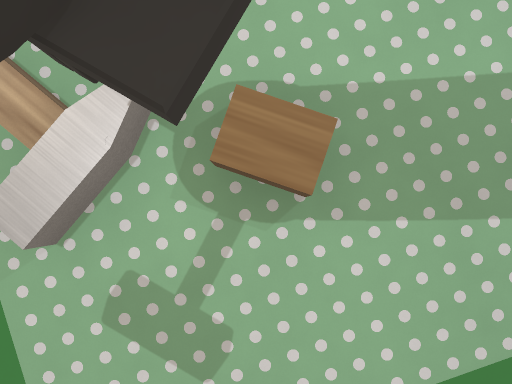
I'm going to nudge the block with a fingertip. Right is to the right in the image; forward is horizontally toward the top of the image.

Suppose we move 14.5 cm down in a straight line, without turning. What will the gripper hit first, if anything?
The table
